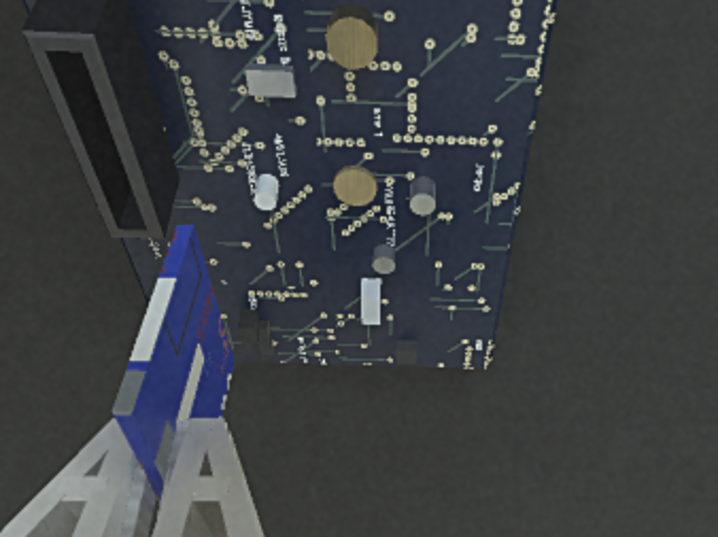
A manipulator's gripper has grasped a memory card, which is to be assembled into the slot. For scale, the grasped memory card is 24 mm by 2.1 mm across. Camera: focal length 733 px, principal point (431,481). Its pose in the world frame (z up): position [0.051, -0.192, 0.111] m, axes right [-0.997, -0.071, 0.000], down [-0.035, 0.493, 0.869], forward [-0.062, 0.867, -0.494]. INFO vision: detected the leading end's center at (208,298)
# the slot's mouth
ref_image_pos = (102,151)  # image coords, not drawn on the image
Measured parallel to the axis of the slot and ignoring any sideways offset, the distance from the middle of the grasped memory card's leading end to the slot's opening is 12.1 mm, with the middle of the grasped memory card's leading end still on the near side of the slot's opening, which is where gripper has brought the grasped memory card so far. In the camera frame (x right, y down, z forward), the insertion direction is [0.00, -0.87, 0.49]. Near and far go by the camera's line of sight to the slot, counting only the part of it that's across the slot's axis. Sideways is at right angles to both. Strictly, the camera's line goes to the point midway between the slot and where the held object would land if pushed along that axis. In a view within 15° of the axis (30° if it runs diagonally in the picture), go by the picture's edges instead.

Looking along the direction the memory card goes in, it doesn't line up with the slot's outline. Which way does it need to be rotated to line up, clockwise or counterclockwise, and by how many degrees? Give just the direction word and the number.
clockwise 2.6

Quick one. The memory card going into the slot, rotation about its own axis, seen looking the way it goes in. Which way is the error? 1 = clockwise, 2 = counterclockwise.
2

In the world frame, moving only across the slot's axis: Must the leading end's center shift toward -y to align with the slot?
Yes

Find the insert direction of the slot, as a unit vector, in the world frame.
[0.00, 0.00, -1.00]

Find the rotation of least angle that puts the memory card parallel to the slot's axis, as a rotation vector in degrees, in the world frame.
[-6, -1, 0]

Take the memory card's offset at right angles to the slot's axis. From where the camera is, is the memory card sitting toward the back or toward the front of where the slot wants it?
back

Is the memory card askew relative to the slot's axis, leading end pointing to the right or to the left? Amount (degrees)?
Right, 3.3 degrees

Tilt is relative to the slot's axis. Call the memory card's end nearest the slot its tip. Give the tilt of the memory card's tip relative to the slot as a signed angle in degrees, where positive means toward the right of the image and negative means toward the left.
+3.3°

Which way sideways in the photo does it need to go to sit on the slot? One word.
left

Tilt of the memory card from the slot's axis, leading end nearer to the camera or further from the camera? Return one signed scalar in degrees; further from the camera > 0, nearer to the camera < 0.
5.5

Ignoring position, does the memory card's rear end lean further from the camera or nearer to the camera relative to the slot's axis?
Nearer

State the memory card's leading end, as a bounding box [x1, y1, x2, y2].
[177, 223, 234, 360]

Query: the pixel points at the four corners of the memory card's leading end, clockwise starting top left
(177,223), (194,223), (234,360), (221,360)

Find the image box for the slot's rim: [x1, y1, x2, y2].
[44, 50, 147, 230]

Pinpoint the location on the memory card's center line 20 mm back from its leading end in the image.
(179,404)

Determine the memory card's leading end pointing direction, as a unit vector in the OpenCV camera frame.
[0.01, -0.81, 0.59]

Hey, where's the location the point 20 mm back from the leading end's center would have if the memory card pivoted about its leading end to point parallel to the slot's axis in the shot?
(185,416)

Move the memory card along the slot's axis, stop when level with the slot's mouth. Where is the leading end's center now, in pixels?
(221,237)
